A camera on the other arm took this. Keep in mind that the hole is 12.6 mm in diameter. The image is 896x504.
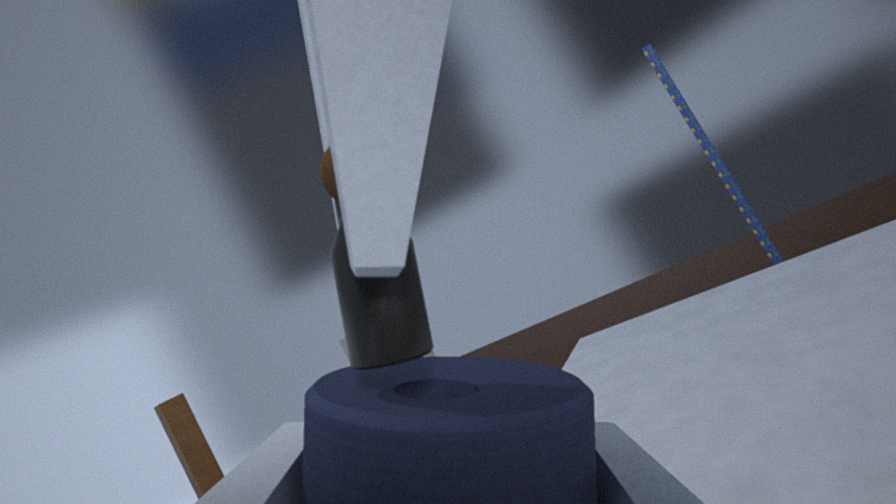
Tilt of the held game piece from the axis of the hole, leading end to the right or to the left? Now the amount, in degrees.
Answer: right, 11°
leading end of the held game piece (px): [393, 358]
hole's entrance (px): [435, 388]
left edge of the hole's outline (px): [393, 389]
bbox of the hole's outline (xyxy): [393, 379, 478, 399]
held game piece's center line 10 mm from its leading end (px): [380, 291]
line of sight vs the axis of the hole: 77°
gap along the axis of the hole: 4.5 mm
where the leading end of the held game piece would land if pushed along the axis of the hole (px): [392, 390]
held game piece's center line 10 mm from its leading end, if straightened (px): [393, 289]
